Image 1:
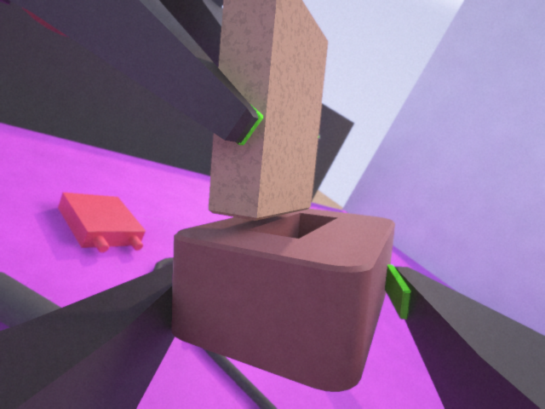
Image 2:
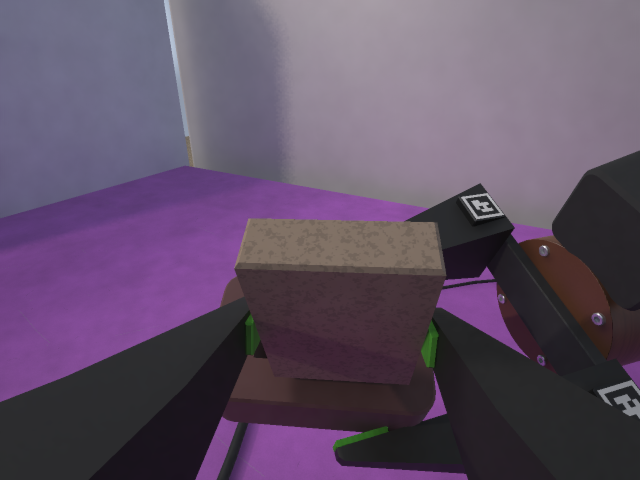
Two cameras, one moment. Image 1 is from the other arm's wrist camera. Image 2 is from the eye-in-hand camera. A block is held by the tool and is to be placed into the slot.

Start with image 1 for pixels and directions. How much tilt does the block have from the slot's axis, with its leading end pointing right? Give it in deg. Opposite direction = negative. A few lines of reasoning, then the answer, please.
Leading end at (267, 211)
50 mm back along its center line: (282, 45)
If it were straight, that would be at (277, 43)
The difference has a component of 4.9 px right
At about 3.37 px/mm, that's 4.9 / 3.37 = 1.5 mm
Its back end leans asin(1.5 / 50) = 2° that way, so its leading end points left
Final answer: -2
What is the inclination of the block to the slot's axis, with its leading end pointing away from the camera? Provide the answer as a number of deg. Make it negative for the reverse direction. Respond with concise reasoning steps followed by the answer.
If it were straight, the block would be seen about 81° from end-on
It's seen about 83° from end-on
Its back end leans 83 - 81 = 2° away from the camera, so its leading end points toward the camera
Final answer: -2
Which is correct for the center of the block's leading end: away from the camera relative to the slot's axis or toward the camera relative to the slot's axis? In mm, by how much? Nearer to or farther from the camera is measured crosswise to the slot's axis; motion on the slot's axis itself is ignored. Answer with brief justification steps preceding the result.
Image 1: leading end at (267, 211), slot at (299, 222)
Image 2: leading end at (341, 359), slot at (318, 340)
Let g be the gap along the axis, d the offset away from image 1's camera, and s the offset to the right in image 1
s ≈ -10.6 mm
In image 1 it looks 2.9 mm out along the axis: 0.98 g + 0.18 d + 0.01 s = 2.9
In image 2 it looks 7.4 mm across the axis (right is positive): -0.97 d - 0.25 s = 7.4
Solving: g = 4.0 mm, d = -4.9 mm
Final answer: Toward, 4.9 mm
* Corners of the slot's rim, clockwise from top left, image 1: (246, 230), (300, 212), (338, 217), (298, 238)
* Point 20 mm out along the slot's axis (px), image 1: (304, 161)
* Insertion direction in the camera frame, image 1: [-0.06, 0.99, 0.13]
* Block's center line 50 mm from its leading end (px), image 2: (339, 269)
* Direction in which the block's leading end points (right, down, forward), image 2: [0.05, 0.66, 0.75]
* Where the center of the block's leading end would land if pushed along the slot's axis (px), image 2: (341, 364)
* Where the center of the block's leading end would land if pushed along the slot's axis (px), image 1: (266, 223)
